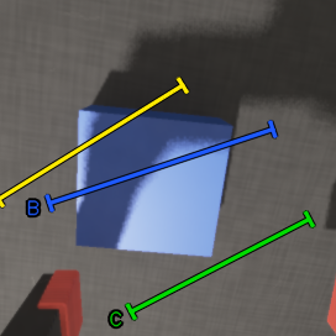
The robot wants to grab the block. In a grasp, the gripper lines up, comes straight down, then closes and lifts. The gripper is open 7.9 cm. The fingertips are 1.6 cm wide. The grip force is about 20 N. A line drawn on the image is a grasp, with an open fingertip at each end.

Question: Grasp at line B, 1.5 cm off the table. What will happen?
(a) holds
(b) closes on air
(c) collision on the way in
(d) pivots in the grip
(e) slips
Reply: a
